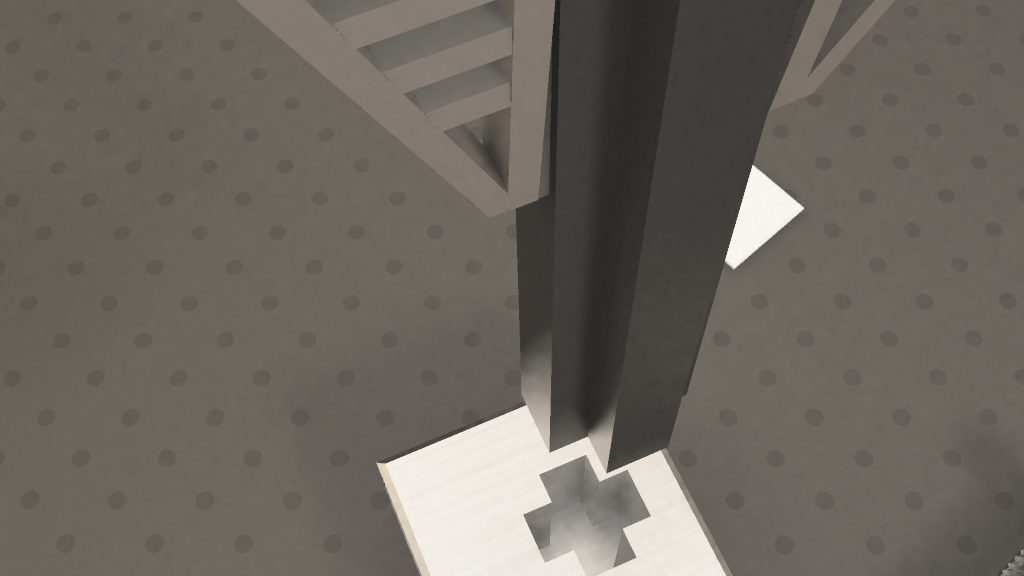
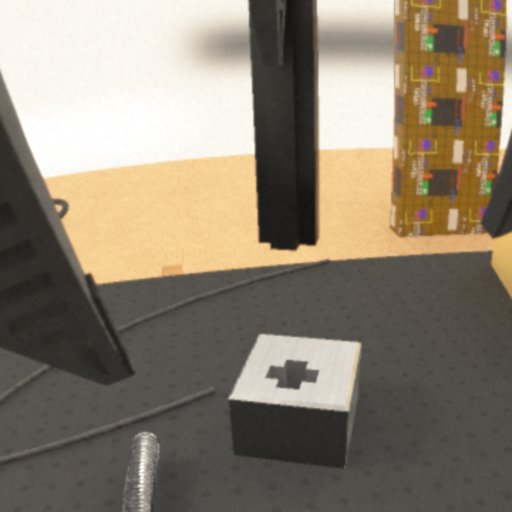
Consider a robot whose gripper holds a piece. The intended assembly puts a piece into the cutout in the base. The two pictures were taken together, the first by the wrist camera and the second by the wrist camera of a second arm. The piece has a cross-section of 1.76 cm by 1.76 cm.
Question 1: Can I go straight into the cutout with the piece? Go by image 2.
Yes. It's lined up and straight, so slide it straight in.
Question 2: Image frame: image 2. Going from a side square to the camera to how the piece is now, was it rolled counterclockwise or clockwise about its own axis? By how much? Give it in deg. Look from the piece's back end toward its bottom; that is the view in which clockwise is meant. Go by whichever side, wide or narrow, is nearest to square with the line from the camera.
12° clockwise
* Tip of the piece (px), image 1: [603, 394]
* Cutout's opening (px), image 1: [586, 515]
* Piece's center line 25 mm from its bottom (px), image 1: [616, 297]
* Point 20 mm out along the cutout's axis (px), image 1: [592, 474]
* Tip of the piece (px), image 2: [289, 240]
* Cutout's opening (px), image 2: [292, 374]
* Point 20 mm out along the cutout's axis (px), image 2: [291, 323]
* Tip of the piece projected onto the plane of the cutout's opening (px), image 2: [292, 374]
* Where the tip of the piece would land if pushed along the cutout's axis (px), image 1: [587, 515]
